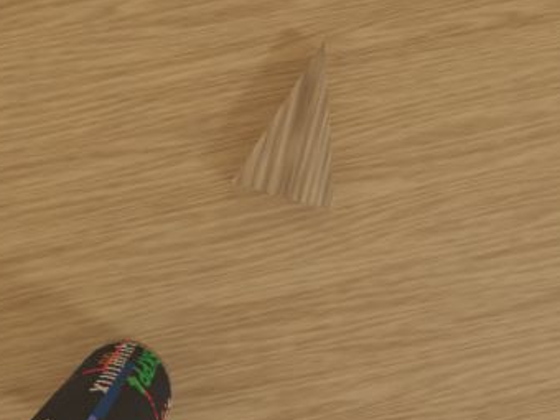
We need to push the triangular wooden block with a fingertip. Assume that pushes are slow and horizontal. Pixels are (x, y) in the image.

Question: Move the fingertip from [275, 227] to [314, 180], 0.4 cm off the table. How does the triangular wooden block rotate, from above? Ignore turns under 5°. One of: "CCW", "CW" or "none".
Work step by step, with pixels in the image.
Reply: In the image, it goes mostly up.
The center of mass is at [295, 144].
The push's line passes right of the center of mass.
Pushing up, right of the center of mass, turns it counterclockwise.
Answer: CCW
